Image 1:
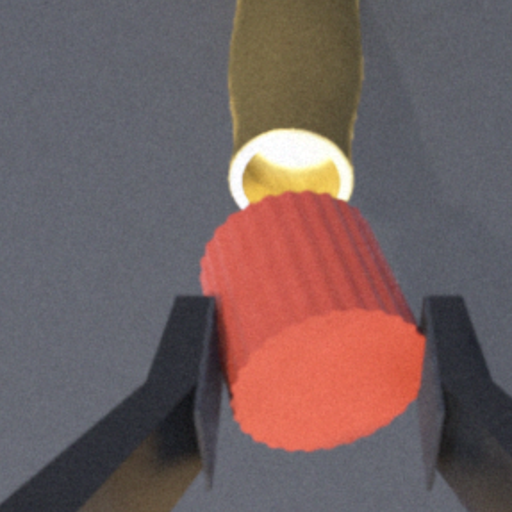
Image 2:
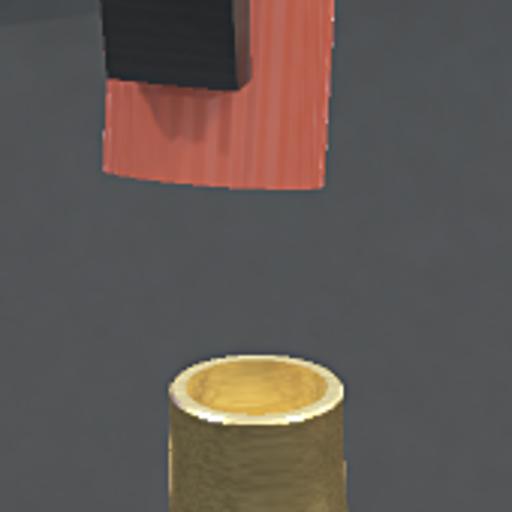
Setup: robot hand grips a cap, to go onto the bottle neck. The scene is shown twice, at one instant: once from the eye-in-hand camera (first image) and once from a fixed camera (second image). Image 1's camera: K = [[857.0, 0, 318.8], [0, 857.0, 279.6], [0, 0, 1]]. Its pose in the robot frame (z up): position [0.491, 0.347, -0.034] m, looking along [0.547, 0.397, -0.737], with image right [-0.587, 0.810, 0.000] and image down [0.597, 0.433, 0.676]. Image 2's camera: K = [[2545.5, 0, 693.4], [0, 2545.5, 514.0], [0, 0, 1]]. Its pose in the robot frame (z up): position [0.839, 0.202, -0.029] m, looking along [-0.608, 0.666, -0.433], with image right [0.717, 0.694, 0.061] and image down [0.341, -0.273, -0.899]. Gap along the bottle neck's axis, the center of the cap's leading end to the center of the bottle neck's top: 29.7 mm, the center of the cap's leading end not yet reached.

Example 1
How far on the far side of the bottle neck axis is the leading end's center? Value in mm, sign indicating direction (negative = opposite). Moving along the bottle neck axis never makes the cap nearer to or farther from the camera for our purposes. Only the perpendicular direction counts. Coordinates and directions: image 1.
-6
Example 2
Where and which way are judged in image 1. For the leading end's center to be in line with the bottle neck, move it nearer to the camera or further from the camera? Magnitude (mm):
further, 6 mm
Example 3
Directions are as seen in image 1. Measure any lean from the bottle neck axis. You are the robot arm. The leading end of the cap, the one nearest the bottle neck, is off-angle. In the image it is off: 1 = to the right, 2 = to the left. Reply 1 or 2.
2
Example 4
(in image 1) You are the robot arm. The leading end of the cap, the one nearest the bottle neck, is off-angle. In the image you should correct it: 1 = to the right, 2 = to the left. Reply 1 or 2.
1
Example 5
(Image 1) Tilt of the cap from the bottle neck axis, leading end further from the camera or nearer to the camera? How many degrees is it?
further, 1°
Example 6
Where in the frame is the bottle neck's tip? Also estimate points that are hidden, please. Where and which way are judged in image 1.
(291, 183)
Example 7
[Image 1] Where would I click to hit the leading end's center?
(288, 262)
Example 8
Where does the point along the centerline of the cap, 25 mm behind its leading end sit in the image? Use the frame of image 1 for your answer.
(328, 373)
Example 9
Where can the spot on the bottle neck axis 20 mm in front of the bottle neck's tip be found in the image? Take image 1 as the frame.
(288, 250)
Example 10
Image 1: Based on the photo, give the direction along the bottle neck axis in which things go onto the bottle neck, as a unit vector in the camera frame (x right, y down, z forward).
[0.00, -0.68, 0.74]
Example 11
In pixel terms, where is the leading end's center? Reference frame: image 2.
(214, 177)
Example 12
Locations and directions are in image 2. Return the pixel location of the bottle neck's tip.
(256, 386)
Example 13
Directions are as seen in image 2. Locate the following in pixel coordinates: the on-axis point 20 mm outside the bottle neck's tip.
(254, 250)
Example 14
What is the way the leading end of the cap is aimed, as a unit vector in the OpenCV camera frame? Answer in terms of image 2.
[-0.09, 0.98, 0.19]
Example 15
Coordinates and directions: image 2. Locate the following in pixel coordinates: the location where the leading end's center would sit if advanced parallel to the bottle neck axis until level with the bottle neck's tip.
(218, 381)
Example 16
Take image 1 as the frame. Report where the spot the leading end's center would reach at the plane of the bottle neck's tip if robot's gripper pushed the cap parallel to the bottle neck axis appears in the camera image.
(292, 159)
